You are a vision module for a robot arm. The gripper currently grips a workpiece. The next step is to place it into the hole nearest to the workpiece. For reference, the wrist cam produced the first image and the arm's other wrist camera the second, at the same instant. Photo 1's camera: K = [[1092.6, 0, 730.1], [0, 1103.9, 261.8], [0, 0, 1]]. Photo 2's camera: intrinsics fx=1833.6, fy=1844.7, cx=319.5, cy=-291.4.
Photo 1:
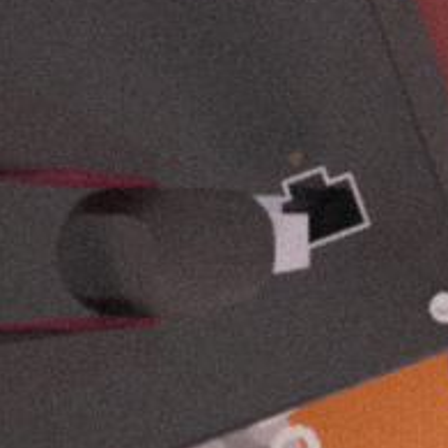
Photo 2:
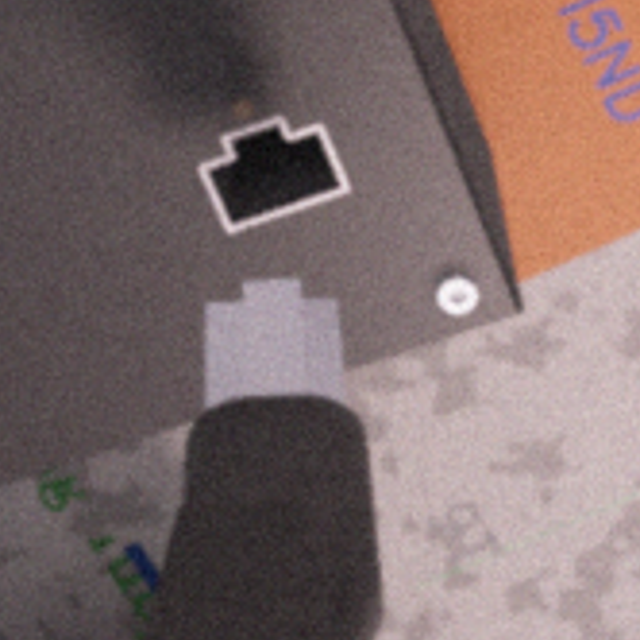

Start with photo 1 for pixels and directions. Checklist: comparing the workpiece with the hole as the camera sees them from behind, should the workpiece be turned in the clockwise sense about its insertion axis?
No
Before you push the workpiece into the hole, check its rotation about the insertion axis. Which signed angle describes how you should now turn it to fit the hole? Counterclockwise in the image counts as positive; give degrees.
+21°
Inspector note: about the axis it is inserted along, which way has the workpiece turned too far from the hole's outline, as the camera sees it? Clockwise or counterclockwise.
clockwise
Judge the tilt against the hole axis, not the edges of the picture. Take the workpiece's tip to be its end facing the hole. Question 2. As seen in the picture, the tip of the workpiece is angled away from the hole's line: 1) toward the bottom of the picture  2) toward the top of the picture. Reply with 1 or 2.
2
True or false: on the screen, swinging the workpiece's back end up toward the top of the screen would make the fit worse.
False
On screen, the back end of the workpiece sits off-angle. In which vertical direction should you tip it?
Up
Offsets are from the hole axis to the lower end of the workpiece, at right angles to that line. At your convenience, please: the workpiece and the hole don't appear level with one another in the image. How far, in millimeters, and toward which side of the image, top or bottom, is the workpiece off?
Toward the bottom, 4 mm
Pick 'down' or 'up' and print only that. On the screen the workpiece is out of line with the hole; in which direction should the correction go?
up
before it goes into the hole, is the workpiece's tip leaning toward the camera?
no
